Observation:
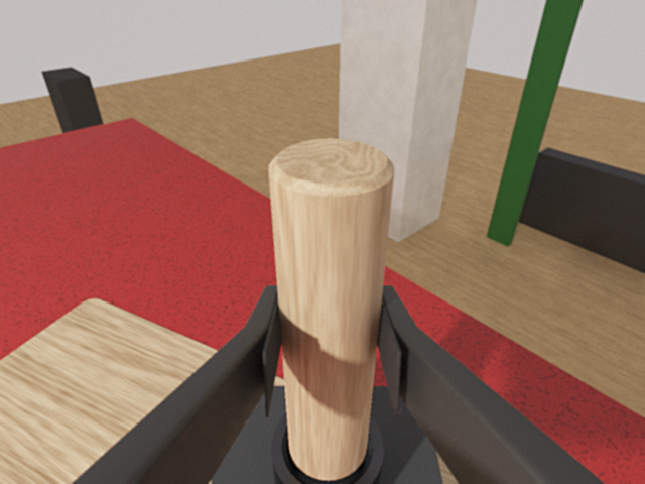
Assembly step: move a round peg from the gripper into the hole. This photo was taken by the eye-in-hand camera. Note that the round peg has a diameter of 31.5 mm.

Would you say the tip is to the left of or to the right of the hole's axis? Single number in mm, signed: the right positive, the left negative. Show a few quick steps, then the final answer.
Tip at (328, 443), hole at (327, 444)
Gap along the axis ≈ 2.6 mm
Pushed straight in, it lands at (327, 447)
Its miss has a component of 0.6 px to the right
Scale that way ≈ 2.41 px/mm
Offset = 0.6 / 2.41 = 0.2 mm
Answer: 0.2
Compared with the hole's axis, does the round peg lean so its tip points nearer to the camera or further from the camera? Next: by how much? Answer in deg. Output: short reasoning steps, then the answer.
If it were straight, the round peg would be seen about 31° from end-on
It's seen about 31° from end-on
Its upper end leans 31 - 31 = 0°
Answer: 0°
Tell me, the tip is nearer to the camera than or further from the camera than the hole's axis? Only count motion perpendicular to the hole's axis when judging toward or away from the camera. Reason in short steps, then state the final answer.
Tip at (328, 443), hole at (327, 444)
Gap along the axis ≈ 2.6 mm
Pushed straight in, it lands at (327, 447)
Its miss has a component of 3.3 px nearer to the camera
Scale that way ≈ 2.28 px/mm
Offset = 3.3 / 2.28 = 1.4 mm
Answer: Nearer
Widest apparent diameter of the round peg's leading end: 67 px
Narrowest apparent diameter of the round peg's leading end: 63 px
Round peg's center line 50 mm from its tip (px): (329, 362)
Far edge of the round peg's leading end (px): (328, 414)
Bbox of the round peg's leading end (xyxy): [294, 414, 361, 477]
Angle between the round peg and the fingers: 71°
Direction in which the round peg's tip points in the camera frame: [0.00, 0.83, 0.56]
